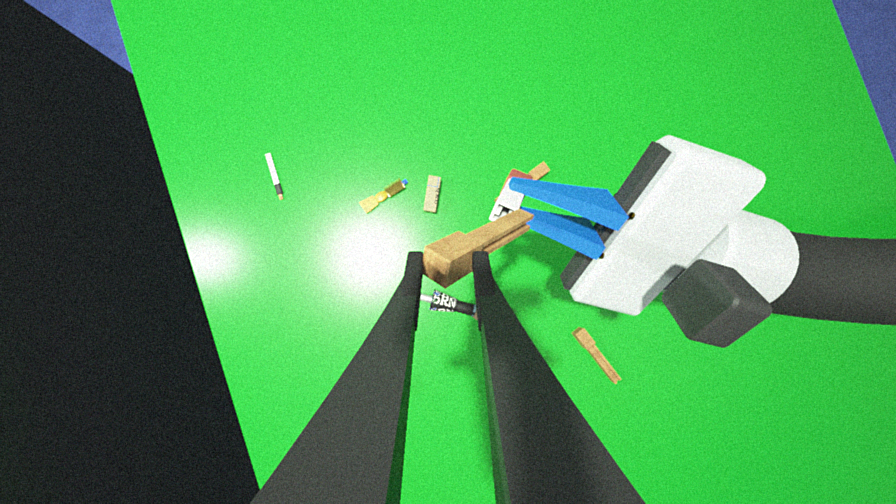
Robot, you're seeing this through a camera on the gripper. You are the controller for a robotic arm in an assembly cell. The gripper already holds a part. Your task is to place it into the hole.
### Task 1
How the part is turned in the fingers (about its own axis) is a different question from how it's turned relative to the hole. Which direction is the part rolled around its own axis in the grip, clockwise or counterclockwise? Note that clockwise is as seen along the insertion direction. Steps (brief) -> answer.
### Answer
Across its tip, its midline runs from (516, 215) to (531, 222)
Square in the fingers, that would run from (516, 217) to (531, 220)
So it's rolled about 12° clockwise
Answer: Clockwise

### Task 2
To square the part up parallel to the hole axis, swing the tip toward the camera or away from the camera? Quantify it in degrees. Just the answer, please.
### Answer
Toward, 2°

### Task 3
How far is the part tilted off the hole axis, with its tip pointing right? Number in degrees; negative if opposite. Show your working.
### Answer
Tip at (524, 219)
50 mm back along its center line: (475, 245)
If it were straight, that would be at (509, 265)
The difference has a component of 38.5 px left
At about 2.16 px/mm, that's 38.5 / 2.16 = 17.8 mm
Its tail end leans asin(17.8 / 50) = 21° that way, so its tip points right
Answer: 21
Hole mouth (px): (503, 214)
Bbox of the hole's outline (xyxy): [493, 204, 514, 224]
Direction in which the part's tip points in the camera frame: [0.63, -0.32, 0.71]
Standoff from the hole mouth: 2.1 mm
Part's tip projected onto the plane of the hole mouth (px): (524, 217)
